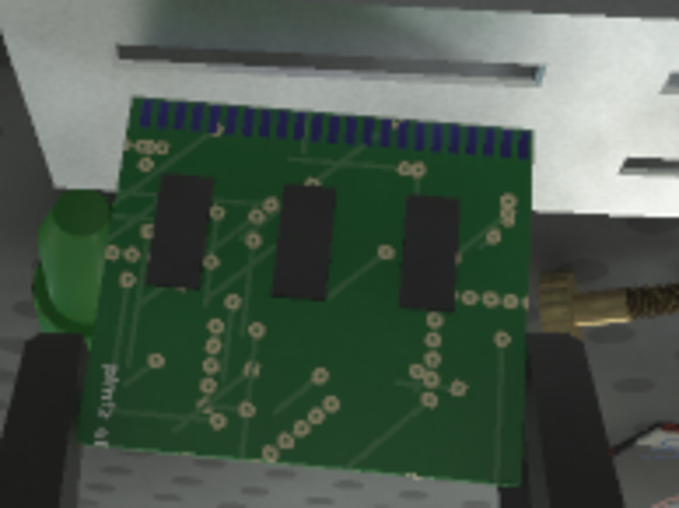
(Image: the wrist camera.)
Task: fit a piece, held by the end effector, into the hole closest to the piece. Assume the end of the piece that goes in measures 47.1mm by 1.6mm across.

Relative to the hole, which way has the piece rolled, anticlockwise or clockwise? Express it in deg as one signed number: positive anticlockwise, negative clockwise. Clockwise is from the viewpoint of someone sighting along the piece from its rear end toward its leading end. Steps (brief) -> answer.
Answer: Across its leading end, its midline runs from (136, 98) to (529, 131)
Matched to the hole, that would run from (136, 96) to (528, 133)
So it's rolled about 1° anticlockwise
So: +1
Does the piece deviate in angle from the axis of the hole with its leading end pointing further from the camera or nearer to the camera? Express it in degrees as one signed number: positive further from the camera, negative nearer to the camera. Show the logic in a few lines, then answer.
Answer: Leading end at (331, 115)
30 mm back along its center line: (306, 361)
If it were straight, that would be at (321, 352)
The difference has a component of 10.7 px further from the camera
At about 3.43 px/mm, that's 10.7 / 3.43 = 3.1 mm
Its rear end leans asin(3.1 / 30) = 6° that way, so its leading end points nearer to the camera
So: -6
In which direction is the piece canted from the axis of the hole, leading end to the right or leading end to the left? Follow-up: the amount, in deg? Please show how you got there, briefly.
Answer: Leading end at (331, 115)
30 mm back along its center line: (306, 361)
If it were straight, that would be at (321, 352)
The difference has a component of 14.8 px to the left
At about 9.3 px/mm, that's 14.8 / 9.3 = 1.6 mm
Its rear end leans asin(1.6 / 30) = 3° that way, so its leading end points to the right
So: 3 degrees right
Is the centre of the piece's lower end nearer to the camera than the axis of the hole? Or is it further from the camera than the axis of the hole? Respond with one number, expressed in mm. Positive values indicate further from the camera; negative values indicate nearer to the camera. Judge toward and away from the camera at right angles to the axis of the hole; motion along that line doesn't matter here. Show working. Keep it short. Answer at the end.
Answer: Leading end at (331, 115), hole at (326, 66)
Gap along the axis ≈ 3.9 mm
Pushed straight in, it lands at (332, 87)
Its miss has a component of 20.9 px further from the camera
Scale that way ≈ 5.01 px/mm
Offset = 20.9 / 5.01 = 4.2 mm
So: +4.2
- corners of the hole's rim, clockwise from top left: (114, 48), (540, 68), (534, 84), (118, 64)
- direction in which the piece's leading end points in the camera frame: [0.10, -0.94, 0.33]
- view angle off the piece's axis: 63 degrees
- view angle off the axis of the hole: 54 degrees
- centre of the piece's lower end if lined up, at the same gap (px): (325, 94)
